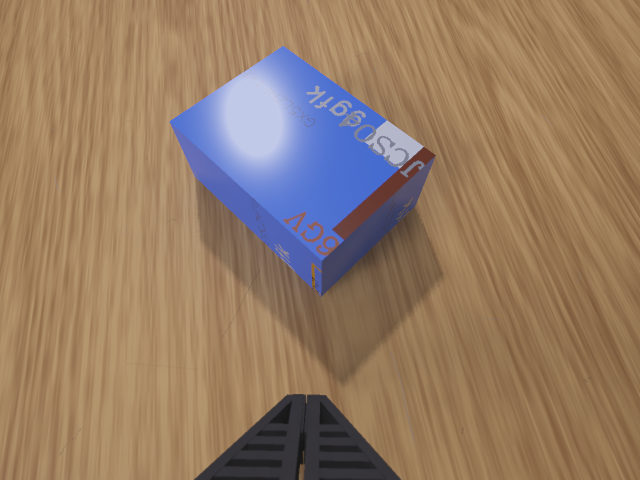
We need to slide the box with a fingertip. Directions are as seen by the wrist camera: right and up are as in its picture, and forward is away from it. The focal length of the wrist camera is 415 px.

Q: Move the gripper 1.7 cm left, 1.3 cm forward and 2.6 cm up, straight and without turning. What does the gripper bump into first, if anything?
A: Nothing

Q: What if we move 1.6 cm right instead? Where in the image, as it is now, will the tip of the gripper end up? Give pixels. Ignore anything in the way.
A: (368, 408)

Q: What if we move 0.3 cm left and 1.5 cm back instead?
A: (291, 435)
